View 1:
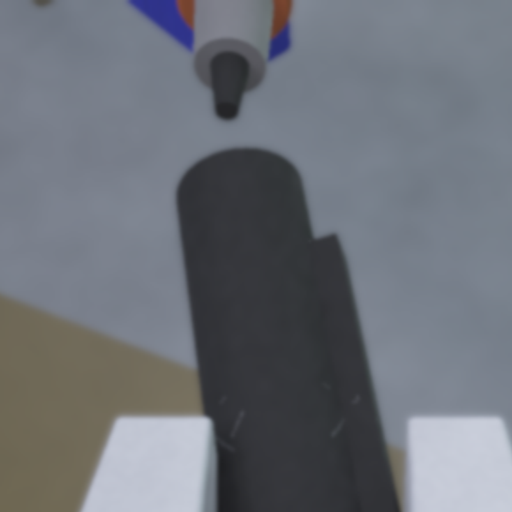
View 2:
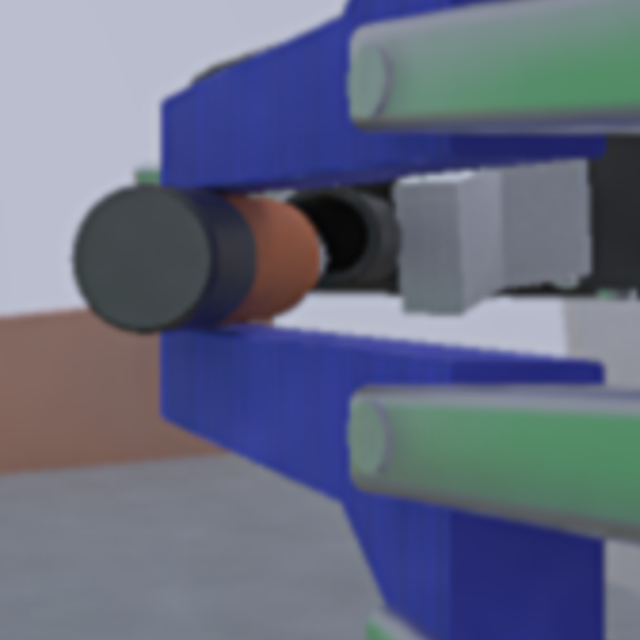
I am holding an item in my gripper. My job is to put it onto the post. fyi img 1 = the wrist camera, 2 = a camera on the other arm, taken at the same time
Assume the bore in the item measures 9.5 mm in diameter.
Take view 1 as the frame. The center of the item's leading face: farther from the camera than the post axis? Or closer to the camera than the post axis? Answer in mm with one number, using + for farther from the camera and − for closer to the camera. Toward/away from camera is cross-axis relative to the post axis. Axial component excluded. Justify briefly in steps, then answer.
View 1: leading end at (239, 192), post at (226, 111)
View 2: leading end at (323, 236), post at (306, 259)
Let g be the gap along the axis, d the offset away from view 1's camera, and s the offset to the right in view 1
s ≈ 1.7 mm
In view 1 it looks 6.9 mm out along the axis: 0.69 g + 0.72 d - 0.01 s = 6.9
In view 2 it looks -2.6 mm across the axis (down is positive): 0.99 d + 0.13 s = -2.6
Solving: g = 13.0 mm, d = -2.8 mm
Answer: -2.8
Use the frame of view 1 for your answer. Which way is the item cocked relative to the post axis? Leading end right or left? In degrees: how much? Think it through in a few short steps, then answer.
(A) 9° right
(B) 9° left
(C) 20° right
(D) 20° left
Leading end at (239, 192)
30 mm back along its center line: (285, 473)
If it were straight, that would be at (222, 478)
The difference has a component of 63.1 px right
At about 12.77 px/mm, that's 63.1 / 12.77 = 4.9 mm
Its back end leans asin(4.9 / 30) = 9° that way, so its leading end points left
Answer: B
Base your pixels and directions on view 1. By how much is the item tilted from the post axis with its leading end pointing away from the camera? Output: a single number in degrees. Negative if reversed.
1
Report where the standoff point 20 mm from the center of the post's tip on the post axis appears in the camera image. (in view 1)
(215, 271)
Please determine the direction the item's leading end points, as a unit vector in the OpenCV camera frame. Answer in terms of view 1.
[-0.17, -0.85, 0.50]
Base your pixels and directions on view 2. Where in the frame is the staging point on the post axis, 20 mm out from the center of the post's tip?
(360, 259)
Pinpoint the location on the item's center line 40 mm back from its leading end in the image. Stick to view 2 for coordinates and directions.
(360, 239)
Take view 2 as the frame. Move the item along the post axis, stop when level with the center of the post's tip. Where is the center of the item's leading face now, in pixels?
(285, 234)
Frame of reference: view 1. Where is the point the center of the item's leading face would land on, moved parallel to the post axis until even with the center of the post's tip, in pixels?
(245, 91)
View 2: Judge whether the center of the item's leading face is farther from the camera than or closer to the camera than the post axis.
farther
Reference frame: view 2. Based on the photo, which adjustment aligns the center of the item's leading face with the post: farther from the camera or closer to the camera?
closer
